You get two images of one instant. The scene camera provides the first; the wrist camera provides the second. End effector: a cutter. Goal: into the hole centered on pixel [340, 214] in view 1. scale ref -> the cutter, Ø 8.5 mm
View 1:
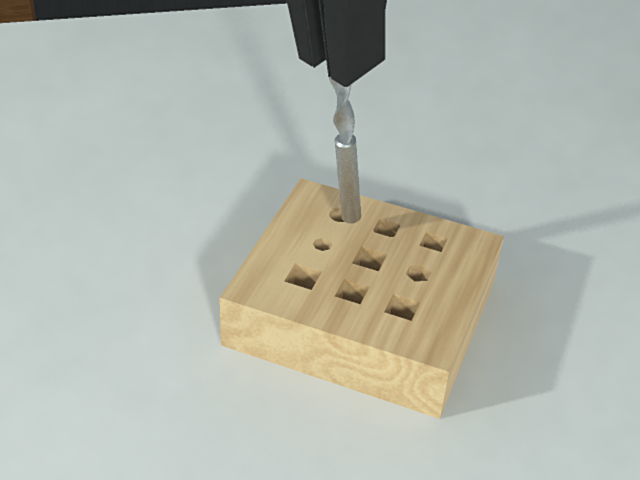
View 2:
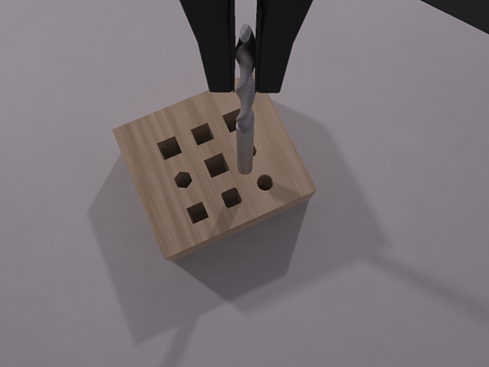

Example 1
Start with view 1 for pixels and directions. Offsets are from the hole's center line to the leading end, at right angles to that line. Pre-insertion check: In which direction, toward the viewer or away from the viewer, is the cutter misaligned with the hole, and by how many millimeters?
Toward the viewer, 12.3 mm
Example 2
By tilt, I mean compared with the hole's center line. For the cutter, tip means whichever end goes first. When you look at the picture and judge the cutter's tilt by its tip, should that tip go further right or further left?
The tip should go further left.
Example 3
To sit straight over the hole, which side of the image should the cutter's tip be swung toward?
Left
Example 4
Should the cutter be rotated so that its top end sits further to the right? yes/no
yes
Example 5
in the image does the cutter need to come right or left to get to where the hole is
left
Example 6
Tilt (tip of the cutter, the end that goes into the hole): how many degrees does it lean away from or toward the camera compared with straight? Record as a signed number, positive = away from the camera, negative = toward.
8°
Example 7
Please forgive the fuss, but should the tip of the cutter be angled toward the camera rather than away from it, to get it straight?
Yes
